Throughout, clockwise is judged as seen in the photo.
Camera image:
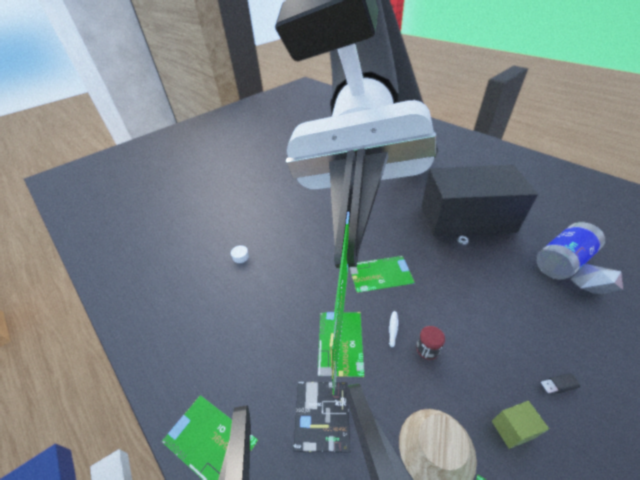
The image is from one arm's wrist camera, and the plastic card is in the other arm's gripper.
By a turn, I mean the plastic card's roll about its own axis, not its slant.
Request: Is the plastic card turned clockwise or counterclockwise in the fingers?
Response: Clockwise
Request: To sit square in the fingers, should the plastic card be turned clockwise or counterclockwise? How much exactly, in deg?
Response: Counterclockwise, 13°
